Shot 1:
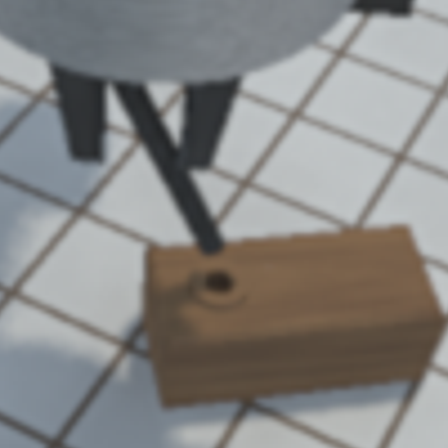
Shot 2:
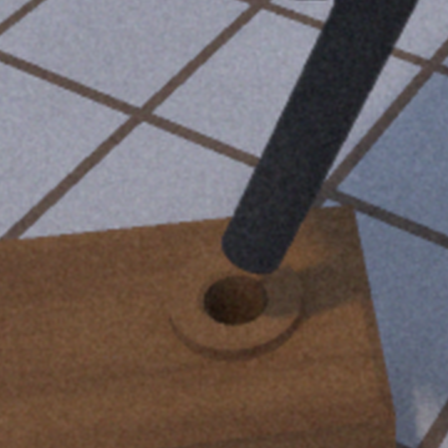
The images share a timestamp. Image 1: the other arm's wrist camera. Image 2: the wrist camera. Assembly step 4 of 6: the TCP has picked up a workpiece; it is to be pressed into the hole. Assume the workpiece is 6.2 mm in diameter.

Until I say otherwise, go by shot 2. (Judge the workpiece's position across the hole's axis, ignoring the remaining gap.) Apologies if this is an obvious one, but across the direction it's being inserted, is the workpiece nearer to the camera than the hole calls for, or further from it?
nearer
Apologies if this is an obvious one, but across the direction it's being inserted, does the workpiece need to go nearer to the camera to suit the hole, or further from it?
further
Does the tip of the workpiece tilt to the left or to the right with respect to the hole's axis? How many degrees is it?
23.0° left
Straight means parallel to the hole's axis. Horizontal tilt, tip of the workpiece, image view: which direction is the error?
Left
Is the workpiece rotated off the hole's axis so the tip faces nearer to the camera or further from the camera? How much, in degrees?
1.5° nearer
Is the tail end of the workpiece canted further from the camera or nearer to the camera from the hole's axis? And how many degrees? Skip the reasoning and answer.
1.5° further
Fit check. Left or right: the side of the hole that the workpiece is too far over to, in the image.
Right
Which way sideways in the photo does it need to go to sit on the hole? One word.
left
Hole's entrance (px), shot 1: (219, 281)
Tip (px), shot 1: (212, 244)
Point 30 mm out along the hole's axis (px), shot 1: (232, 184)
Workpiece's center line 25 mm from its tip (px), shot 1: (175, 174)
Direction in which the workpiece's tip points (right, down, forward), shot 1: [0.30, 0.56, 0.77]
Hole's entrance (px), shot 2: (235, 296)
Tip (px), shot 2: (251, 250)
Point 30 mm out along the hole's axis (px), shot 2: (213, 67)
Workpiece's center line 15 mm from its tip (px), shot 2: (309, 135)
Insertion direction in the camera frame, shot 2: [-0.01, 0.75, 0.67]
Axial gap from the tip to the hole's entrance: 9.3 mm
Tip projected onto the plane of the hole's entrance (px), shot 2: (256, 313)
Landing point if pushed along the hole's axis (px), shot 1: (208, 273)
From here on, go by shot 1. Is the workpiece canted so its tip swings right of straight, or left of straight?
Right
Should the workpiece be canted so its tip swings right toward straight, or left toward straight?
Left
